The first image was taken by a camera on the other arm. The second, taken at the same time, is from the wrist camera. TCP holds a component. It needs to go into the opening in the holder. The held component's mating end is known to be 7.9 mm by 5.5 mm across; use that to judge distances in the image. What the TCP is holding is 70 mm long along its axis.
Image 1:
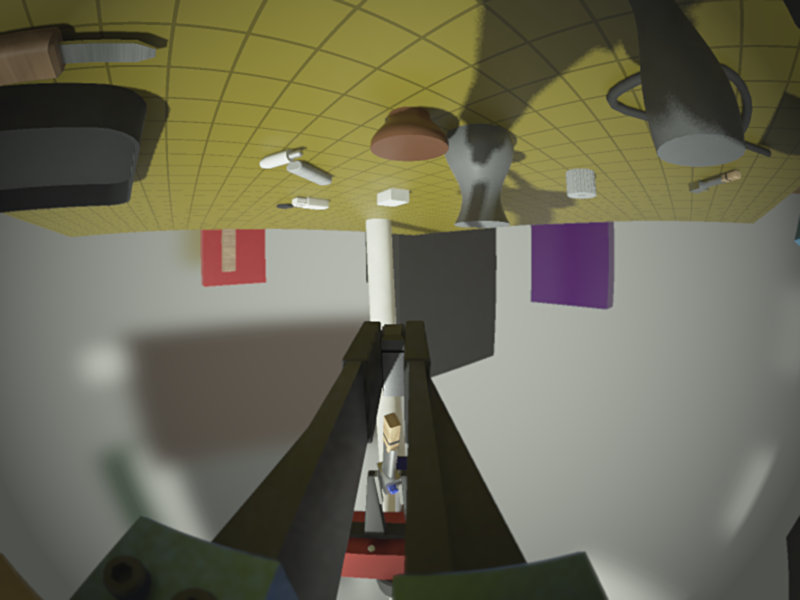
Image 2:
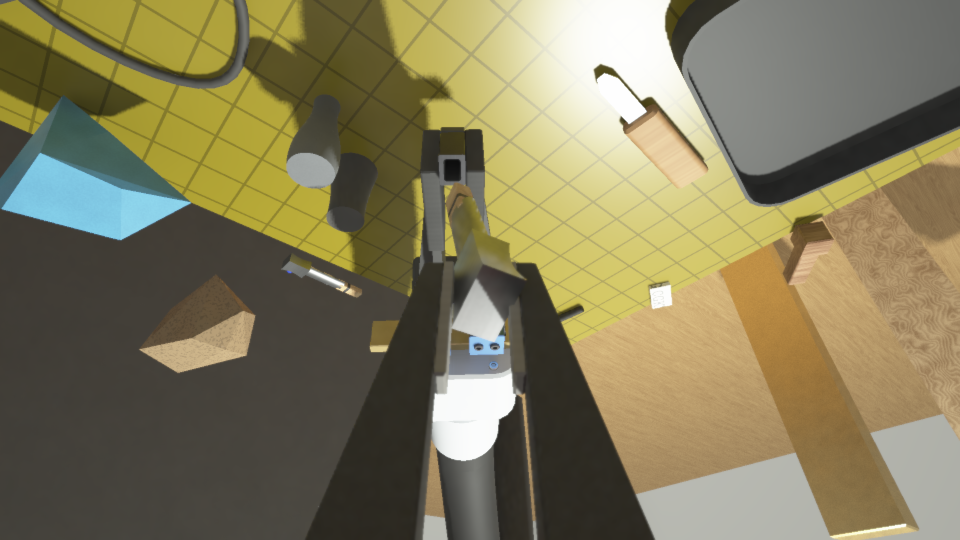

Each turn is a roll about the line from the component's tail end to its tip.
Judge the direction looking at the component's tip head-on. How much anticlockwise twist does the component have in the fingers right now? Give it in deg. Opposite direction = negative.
25

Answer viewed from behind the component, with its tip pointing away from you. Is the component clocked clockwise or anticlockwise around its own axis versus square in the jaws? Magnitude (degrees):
25 degrees clockwise

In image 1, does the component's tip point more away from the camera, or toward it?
toward
